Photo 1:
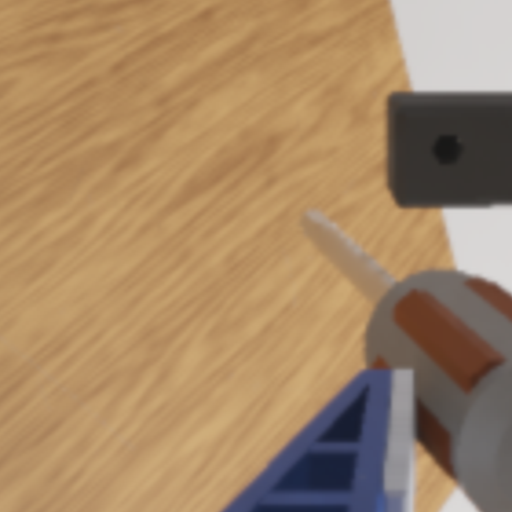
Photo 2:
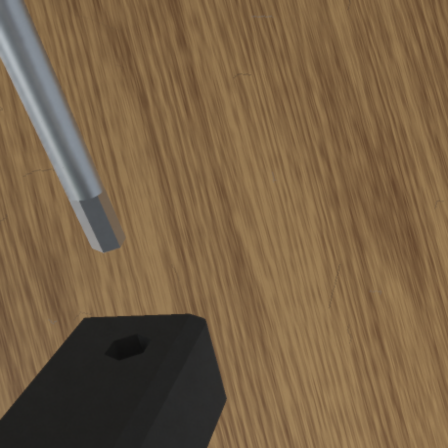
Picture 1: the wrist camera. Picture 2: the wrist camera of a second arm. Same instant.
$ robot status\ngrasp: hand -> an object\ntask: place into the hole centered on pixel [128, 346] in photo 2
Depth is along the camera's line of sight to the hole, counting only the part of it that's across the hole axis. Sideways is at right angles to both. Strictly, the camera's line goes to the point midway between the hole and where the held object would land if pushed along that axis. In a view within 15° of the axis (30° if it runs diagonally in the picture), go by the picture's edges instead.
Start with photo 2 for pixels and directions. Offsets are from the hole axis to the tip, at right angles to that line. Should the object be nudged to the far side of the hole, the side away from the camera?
No

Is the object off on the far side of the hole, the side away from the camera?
Yes

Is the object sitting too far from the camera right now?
Yes

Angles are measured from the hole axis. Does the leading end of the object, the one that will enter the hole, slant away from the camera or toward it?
away

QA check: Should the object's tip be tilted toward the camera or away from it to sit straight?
The tip should be tilted 8.8° toward the camera.

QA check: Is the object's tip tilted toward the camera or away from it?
The tip is tilted 8.8° away from the camera.

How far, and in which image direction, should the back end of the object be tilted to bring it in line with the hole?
4.6° to the right

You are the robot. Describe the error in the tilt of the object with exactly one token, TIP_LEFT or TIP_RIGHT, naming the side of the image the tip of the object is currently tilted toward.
TIP_RIGHT
